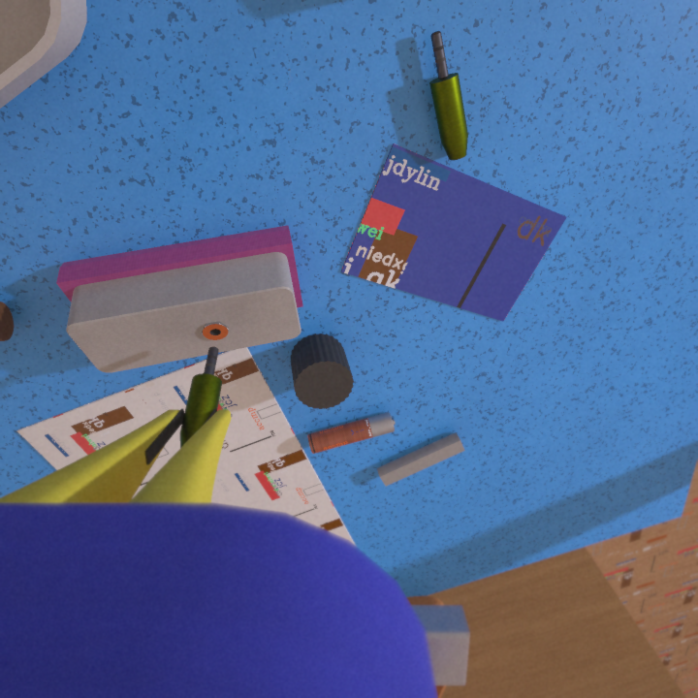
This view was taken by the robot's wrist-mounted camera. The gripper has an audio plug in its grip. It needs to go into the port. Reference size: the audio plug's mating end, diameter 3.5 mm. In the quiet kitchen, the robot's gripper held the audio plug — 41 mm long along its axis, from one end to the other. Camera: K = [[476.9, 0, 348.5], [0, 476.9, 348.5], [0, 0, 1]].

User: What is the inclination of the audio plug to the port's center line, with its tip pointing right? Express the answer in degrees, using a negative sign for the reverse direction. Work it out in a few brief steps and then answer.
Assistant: Tip at (214, 348)
30 mm back along its center line: (198, 423)
If it were straight, that would be at (217, 421)
The difference has a component of 19.3 px left
At about 3.22 px/mm, that's 19.3 / 3.22 = 6.0 mm
Its rear end leans asin(6.0 / 30) = 12° that way, so its tip points right
Answer: 12
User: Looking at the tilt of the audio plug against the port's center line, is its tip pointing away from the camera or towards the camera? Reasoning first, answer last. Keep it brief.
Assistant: Tip at (214, 348)
30 mm back along its center line: (198, 423)
If it were straight, that would be at (217, 421)
The difference has a component of 2.2 px away from the camera
At about 1.55 px/mm, that's 2.2 / 1.55 = 1.4 mm
Its rear end leans asin(1.4 / 30) = 3° that way, so its tip points towards the camera
Answer: Towards
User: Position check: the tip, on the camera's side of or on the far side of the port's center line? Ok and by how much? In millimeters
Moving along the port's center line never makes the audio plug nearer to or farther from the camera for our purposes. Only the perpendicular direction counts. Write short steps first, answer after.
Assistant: Tip at (214, 348), port at (215, 332)
Gap along the axis ≈ 9.5 mm
Pushed straight in, it lands at (213, 328)
Its miss has a component of 3.8 px towards the camera
Scale that way ≈ 1.73 px/mm
Offset = 3.8 / 1.73 = 2.2 mm
Answer: Camera's side, 2.2 mm
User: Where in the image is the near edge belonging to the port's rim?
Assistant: (215, 328)
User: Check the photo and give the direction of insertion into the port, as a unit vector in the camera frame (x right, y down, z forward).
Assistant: [-0.21, -0.79, 0.58]
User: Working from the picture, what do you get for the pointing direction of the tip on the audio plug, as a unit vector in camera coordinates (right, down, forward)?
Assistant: [0.00, -0.81, 0.59]
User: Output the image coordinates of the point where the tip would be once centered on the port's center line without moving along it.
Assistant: (216, 352)
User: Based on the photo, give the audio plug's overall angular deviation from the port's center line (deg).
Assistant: 12°
